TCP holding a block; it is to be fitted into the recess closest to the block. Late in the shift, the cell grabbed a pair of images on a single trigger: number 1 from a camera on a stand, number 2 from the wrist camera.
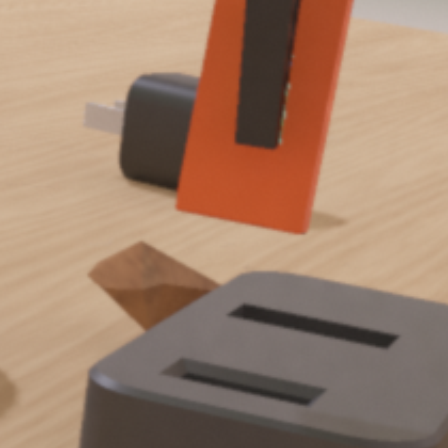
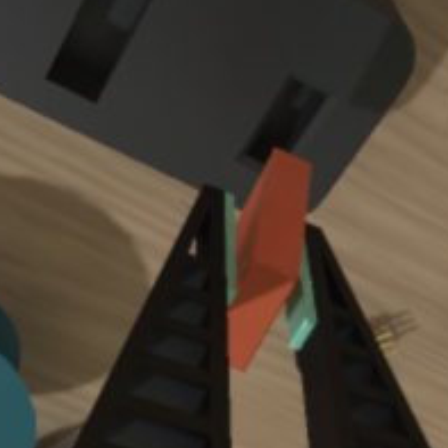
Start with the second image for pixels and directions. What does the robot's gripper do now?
Tilt the block's rear end 7° right and 6° farther from the camera, pivoting on its tip. Turn it 6° clockwise, as seen from its rear end. Shift the block 4.0 mm right and 1.8 mm closer to the camera. Then push it straight in.
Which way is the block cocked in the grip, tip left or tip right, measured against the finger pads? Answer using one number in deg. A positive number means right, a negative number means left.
+9
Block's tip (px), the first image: (241, 222)
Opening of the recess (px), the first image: (243, 381)
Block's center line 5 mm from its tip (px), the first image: (249, 183)
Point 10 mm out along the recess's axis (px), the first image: (255, 305)
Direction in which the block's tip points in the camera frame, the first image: [-0.19, 0.98, 0.10]
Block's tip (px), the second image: (271, 197)
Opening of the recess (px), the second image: (286, 129)
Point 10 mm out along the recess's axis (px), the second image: (290, 156)
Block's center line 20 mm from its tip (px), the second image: (259, 257)
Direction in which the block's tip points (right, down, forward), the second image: [0.15, -0.45, 0.88]
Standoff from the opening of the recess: 19.5 mm
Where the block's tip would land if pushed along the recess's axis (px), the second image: (264, 141)
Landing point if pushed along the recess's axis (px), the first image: (219, 371)
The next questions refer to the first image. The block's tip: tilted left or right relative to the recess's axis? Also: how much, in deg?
3° left
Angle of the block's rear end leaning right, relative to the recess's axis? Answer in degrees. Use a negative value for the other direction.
+3
